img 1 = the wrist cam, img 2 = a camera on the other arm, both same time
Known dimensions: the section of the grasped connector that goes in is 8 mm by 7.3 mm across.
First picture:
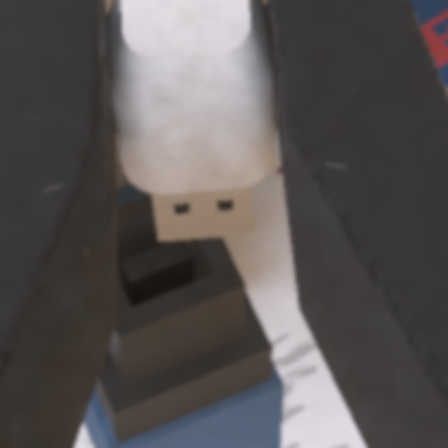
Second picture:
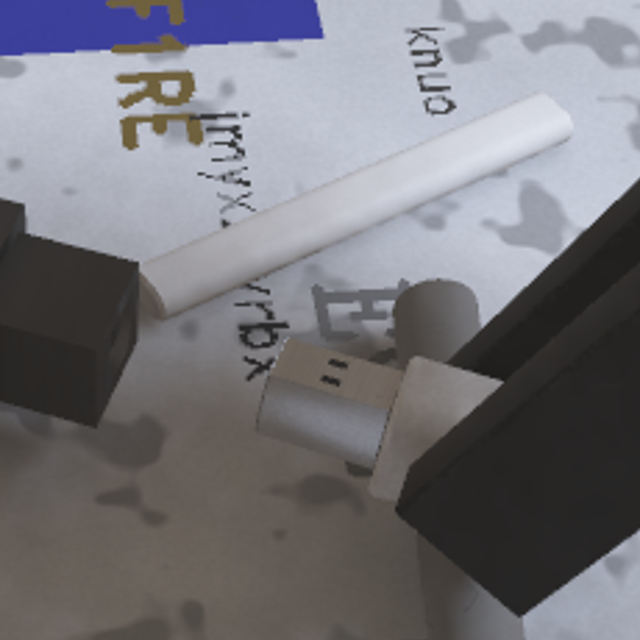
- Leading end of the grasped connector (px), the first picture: x=203, y=200
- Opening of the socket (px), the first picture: x=156, y=255
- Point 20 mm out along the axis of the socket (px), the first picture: x=148, y=159
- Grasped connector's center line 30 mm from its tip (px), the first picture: x=185, y=5
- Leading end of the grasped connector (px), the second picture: x=268, y=387
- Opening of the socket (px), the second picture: x=117, y=345
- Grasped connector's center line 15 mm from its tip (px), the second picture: x=420, y=433
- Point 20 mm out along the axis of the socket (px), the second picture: x=309, y=397
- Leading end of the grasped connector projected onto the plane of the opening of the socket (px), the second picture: x=106, y=344
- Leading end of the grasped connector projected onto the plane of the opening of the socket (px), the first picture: x=206, y=276
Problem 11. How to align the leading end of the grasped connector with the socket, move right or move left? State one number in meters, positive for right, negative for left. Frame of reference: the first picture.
-0.0044
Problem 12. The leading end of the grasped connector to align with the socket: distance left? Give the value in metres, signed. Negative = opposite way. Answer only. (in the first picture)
+0.0044
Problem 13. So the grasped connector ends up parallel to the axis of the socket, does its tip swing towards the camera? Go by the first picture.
No
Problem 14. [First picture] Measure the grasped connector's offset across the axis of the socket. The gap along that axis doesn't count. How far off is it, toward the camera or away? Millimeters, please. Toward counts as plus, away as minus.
+2.4 mm
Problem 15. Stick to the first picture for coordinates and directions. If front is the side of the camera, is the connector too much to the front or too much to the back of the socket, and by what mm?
Too much to the front, 2.4 mm.
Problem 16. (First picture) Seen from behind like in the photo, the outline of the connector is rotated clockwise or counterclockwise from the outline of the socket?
clockwise
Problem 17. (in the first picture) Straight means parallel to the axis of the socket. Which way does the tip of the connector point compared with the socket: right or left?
Right
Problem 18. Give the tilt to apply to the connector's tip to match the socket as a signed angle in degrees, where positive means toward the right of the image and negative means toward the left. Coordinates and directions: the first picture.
-1.5°
